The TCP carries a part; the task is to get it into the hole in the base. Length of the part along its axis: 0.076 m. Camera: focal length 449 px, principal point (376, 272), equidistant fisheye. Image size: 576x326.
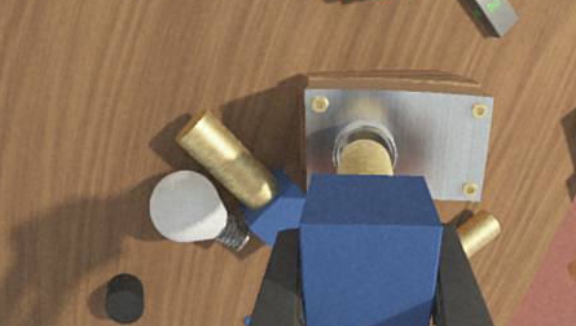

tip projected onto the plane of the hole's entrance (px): (364, 156)
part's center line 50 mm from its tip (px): (366, 228)
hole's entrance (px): (364, 156)
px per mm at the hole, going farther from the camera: 2.5
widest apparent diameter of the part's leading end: 52 px
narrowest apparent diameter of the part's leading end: 48 px
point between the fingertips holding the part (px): (366, 233)
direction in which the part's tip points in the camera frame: [-0.04, -0.54, 0.84]
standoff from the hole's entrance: 9.6 mm
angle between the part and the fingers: 32.9 deg
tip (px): (364, 164)
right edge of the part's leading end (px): (390, 163)
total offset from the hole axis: 0.3 mm
